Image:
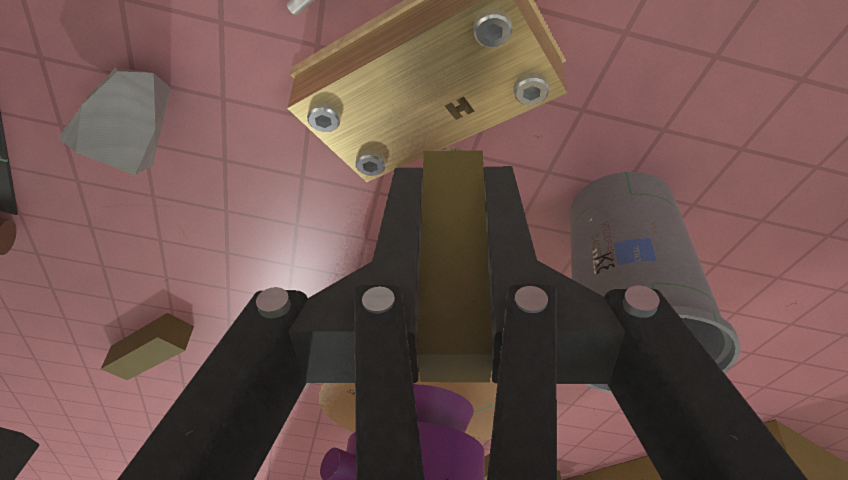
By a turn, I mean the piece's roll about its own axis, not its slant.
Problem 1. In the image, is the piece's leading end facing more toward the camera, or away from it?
away
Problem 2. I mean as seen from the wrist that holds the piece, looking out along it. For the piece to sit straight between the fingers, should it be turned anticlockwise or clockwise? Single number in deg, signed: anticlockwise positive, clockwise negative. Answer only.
0
